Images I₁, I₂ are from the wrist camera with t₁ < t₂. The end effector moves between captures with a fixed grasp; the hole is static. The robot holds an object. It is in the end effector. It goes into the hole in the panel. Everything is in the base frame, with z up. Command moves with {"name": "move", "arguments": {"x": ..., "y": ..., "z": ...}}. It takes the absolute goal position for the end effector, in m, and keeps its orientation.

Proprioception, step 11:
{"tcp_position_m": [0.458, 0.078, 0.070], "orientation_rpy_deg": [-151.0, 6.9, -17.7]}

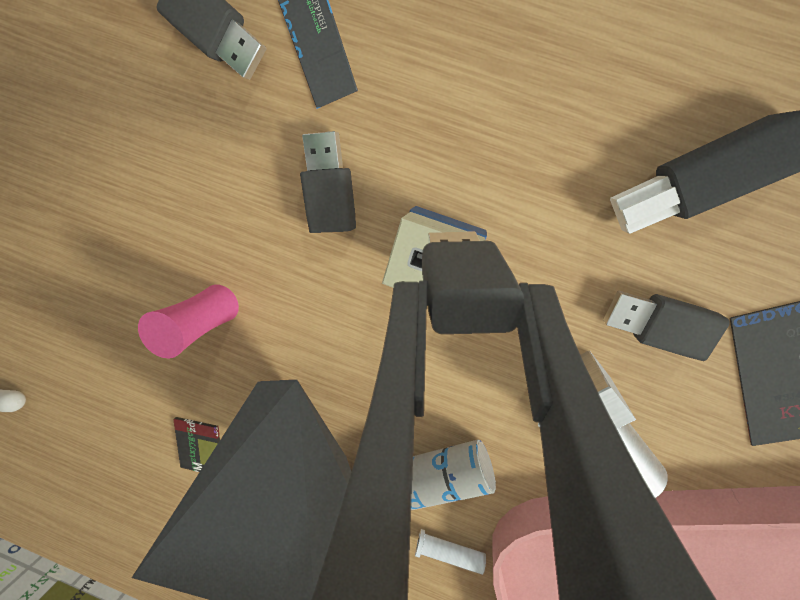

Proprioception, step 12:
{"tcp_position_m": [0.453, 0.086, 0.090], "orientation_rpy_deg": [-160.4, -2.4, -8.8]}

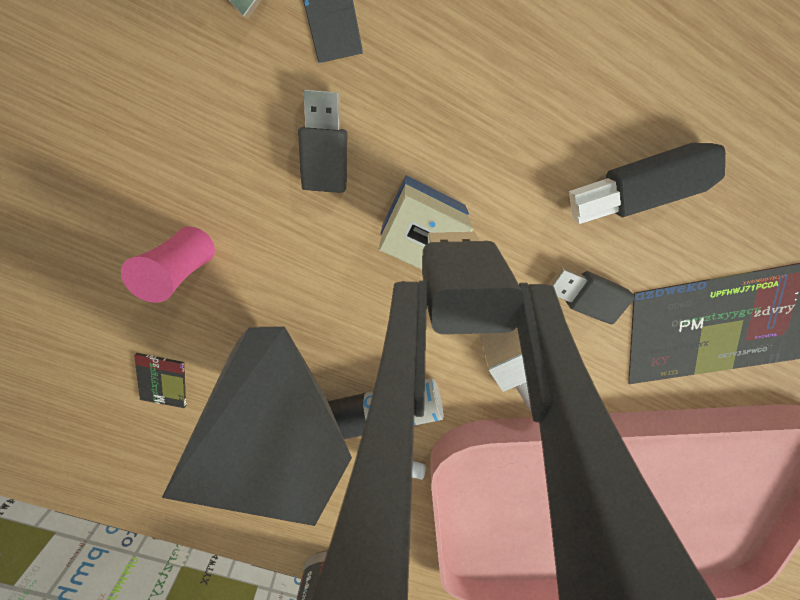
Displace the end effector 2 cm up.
{"name": "move", "arguments": {"x": 0.453, "y": 0.086, "z": 0.110}}
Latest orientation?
[-160.4, -2.4, -8.8]
